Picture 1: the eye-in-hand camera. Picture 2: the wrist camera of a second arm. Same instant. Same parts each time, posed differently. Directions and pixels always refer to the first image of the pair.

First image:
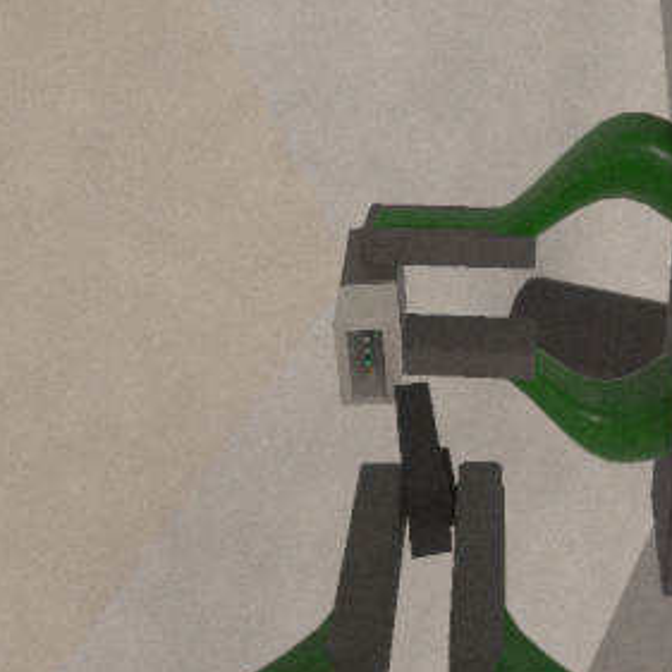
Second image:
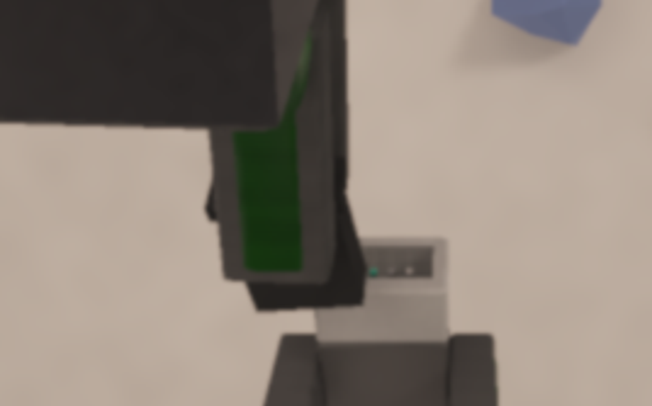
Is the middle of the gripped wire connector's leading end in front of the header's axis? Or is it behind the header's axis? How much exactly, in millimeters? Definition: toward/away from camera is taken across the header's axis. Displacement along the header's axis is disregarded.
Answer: 5.8 mm behind
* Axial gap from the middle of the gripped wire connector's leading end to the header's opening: 1.9 mm

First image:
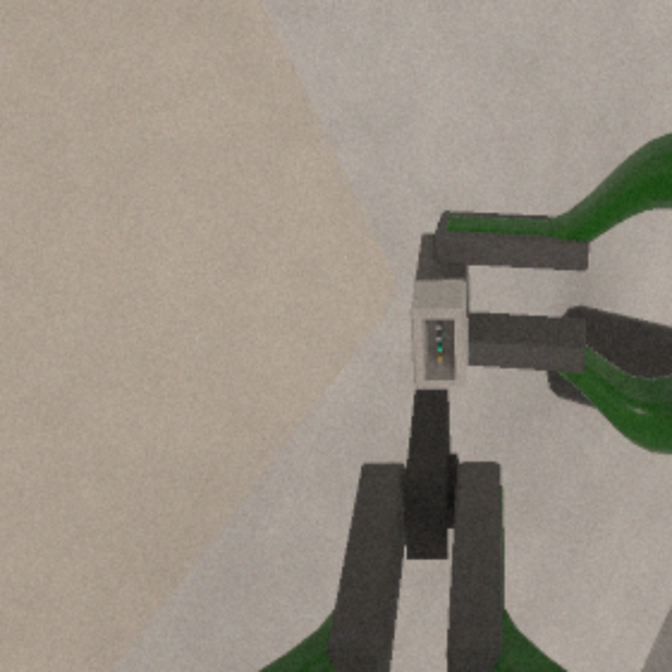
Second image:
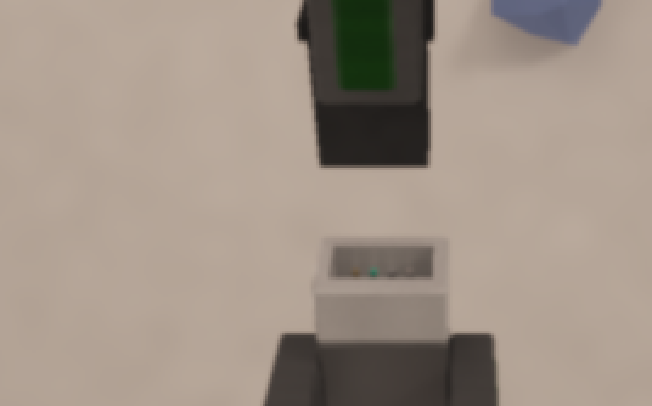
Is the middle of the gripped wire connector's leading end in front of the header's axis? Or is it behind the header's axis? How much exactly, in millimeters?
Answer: 0.1 mm in front
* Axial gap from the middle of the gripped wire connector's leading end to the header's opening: 15.3 mm

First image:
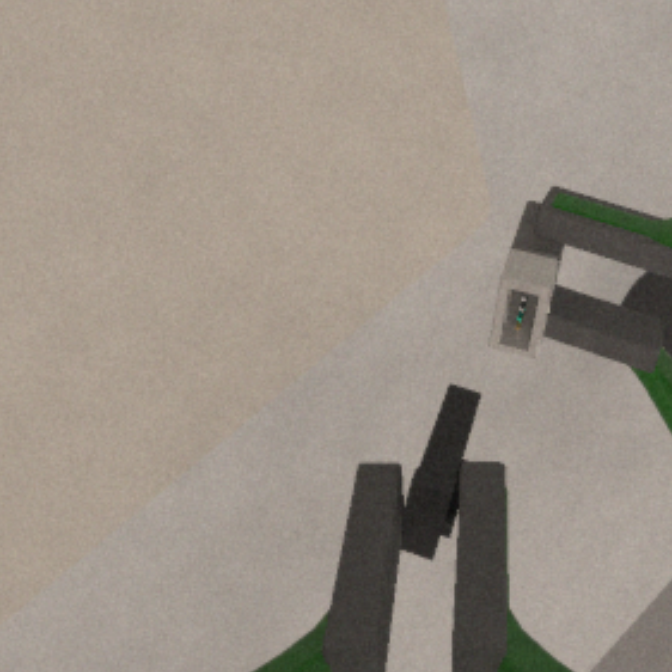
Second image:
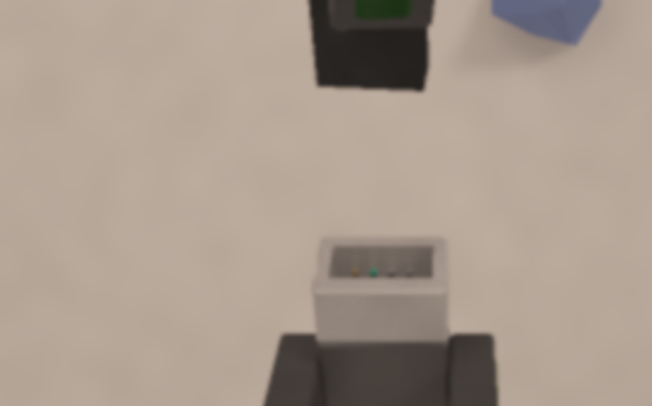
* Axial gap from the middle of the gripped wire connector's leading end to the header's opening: 21.7 mm

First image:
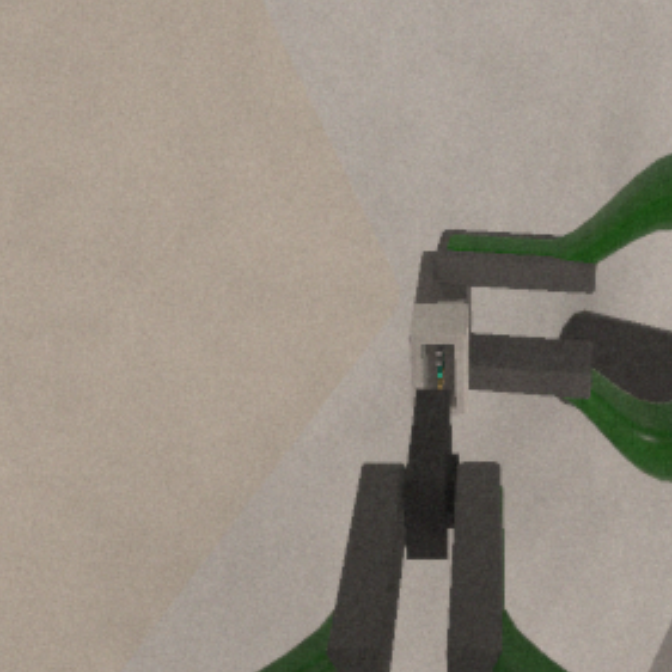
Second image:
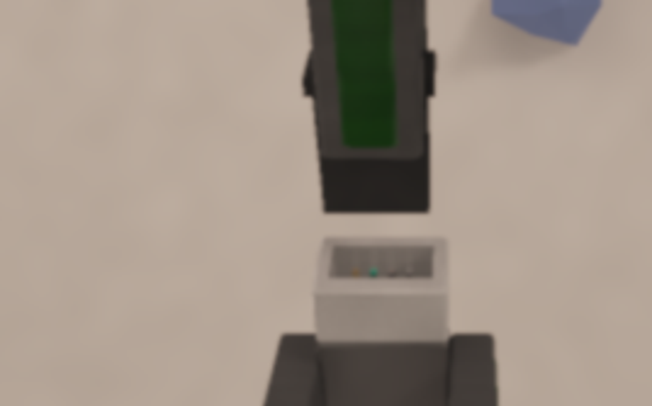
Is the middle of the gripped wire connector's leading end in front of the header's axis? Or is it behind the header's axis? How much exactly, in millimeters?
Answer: 0.0 mm
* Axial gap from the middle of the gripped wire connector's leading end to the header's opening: 9.0 mm
